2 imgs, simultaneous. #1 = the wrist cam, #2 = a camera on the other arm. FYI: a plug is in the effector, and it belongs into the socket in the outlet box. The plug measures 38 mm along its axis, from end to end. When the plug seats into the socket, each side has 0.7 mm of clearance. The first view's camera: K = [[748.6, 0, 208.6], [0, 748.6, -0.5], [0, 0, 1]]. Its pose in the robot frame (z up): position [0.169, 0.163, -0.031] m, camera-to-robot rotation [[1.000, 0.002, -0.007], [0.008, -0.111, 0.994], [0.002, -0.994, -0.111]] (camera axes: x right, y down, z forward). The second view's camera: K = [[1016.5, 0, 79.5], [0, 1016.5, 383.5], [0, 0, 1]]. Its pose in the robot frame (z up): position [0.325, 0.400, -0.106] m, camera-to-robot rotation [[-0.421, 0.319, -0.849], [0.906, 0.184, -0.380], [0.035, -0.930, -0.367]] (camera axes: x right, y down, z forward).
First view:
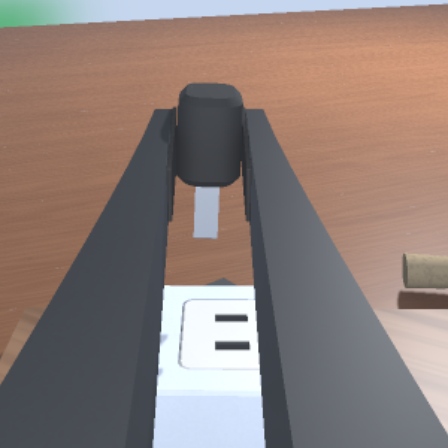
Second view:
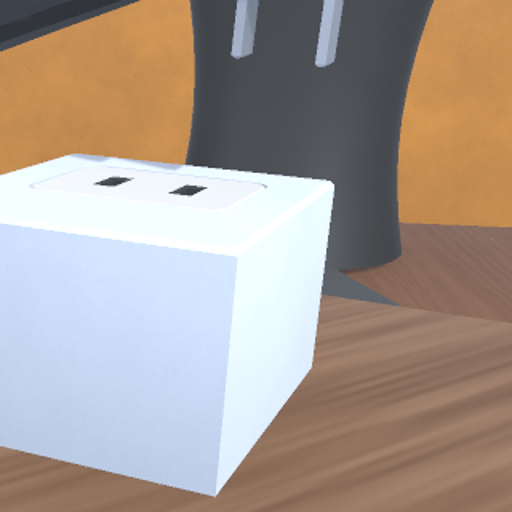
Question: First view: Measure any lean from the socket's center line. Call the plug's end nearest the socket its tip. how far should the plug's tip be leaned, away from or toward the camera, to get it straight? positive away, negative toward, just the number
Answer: +2.3°
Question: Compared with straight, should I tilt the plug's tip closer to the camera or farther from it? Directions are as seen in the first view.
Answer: Farther from the camera.
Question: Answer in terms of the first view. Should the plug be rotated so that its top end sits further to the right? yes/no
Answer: no
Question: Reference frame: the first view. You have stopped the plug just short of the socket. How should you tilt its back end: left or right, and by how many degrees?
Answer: Left, 2.1°
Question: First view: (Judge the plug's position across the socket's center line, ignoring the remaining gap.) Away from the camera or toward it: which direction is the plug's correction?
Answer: Toward the camera.
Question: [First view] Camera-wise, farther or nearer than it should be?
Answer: Farther
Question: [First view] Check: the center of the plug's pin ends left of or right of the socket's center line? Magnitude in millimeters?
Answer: 7.0 mm left
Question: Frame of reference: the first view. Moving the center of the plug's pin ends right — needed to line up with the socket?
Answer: Yes
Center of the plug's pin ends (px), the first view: [205, 228]
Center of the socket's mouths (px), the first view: [231, 331]
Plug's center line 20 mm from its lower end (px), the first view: [208, 157]
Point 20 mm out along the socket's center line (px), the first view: [232, 256]
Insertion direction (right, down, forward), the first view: [0.00, 0.99, 0.11]
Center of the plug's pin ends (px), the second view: [282, 60]
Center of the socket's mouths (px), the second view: [150, 185]
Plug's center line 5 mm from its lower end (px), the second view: [287, 25]
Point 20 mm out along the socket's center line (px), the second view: [158, 53]
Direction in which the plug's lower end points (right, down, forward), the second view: [-0.06, 0.91, 0.41]
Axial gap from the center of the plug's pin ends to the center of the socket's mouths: 19.6 mm
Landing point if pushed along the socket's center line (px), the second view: [269, 191]
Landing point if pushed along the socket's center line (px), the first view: [205, 296]
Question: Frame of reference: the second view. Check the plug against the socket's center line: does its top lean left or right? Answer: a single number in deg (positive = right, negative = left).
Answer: 1.5
